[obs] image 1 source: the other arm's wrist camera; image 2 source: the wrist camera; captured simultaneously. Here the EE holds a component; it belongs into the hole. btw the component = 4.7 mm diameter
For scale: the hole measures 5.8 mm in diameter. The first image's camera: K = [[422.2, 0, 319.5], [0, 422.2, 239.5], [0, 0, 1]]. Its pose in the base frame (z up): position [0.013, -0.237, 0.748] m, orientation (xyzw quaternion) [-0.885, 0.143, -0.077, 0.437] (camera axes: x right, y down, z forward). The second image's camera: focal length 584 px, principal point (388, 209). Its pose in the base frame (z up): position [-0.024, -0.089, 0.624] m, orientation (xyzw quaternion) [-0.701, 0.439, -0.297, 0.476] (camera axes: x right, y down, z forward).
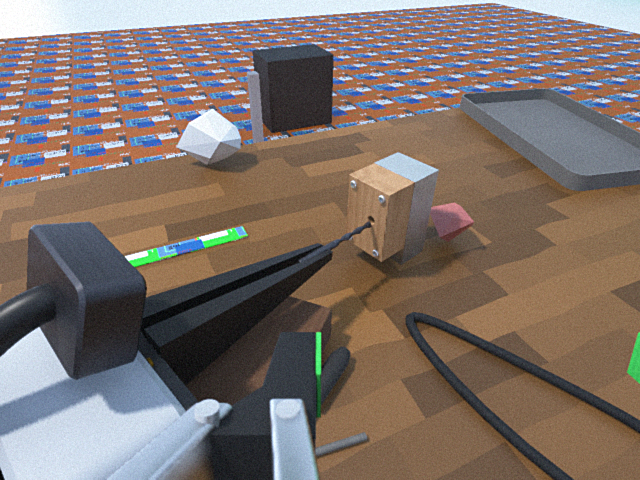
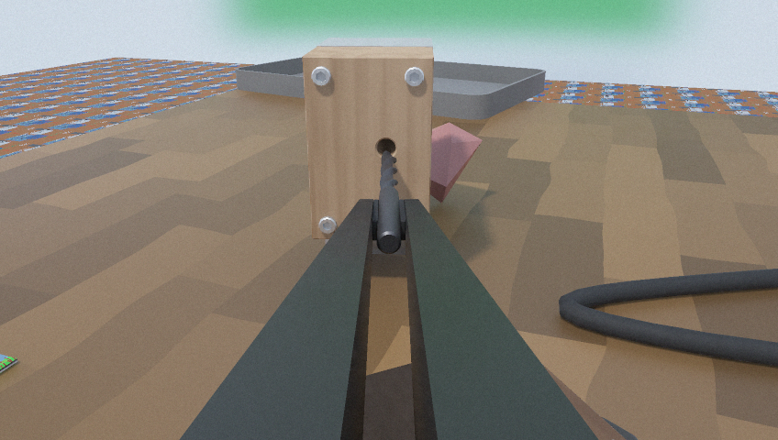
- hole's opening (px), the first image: (371, 220)
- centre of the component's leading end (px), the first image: (370, 224)
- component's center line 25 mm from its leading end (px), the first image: (346, 237)
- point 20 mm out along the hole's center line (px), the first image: (351, 230)
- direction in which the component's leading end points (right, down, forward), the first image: [0.71, -0.38, 0.59]
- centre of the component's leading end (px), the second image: (388, 157)
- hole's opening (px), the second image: (386, 148)
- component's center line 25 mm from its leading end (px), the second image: (388, 180)
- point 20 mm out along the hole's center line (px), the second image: (382, 168)
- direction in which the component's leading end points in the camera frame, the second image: [0.00, -0.33, 0.95]
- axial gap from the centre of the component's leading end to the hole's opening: 1.7 mm
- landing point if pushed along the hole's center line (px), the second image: (389, 155)
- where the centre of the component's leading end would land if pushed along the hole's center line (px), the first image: (371, 223)

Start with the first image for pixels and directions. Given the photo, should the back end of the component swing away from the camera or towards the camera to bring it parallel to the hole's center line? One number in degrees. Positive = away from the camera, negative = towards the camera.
4

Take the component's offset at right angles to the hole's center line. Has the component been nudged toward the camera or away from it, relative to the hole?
Away from it

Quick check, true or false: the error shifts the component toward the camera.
False

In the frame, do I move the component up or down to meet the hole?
up

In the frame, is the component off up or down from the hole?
down

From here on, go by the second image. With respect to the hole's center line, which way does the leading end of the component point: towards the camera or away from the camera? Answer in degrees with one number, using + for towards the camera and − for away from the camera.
-3

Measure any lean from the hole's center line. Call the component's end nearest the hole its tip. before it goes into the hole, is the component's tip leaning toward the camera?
no
